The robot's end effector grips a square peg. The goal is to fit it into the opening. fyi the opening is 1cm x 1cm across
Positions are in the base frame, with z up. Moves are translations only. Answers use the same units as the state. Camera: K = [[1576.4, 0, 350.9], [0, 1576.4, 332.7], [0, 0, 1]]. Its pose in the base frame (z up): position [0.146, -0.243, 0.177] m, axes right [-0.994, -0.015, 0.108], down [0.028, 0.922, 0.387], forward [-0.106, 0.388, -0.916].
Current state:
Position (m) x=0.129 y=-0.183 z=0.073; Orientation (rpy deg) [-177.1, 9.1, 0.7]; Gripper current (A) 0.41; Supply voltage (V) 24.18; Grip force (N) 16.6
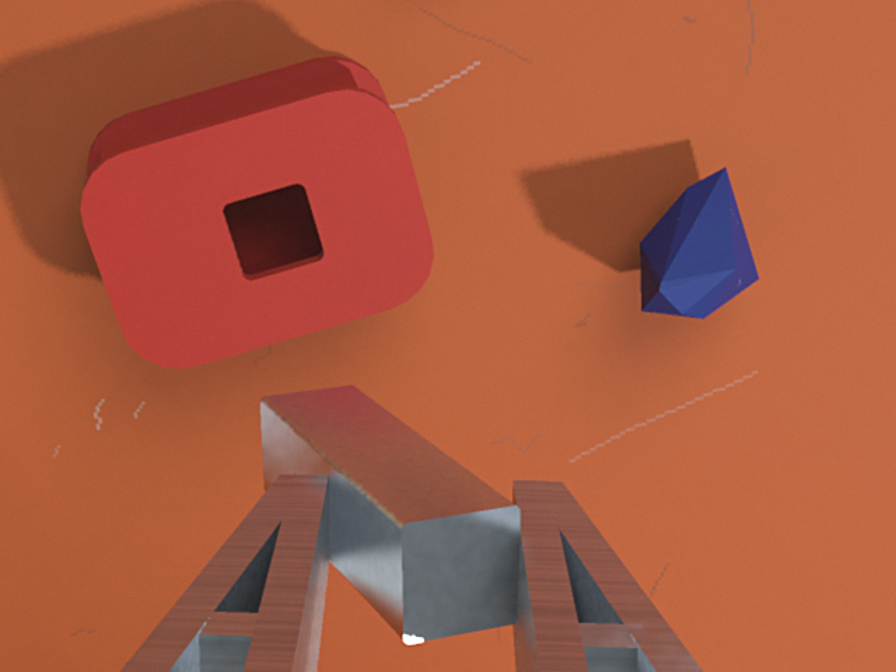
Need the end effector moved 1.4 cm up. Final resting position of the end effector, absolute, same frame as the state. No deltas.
x=0.129 y=-0.183 z=0.087
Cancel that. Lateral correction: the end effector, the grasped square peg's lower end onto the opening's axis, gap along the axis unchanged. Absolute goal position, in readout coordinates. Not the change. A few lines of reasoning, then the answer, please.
Now at x=0.129 y=-0.183 z=0.073
Move by x=0.000 y=-0.001 z=0.000
x: 0.129 + 0.000 = 0.129
y: -0.183 - 0.001 = -0.184
z: 0.073 + 0.000 = 0.073
Answer: x=0.129 y=-0.184 z=0.073
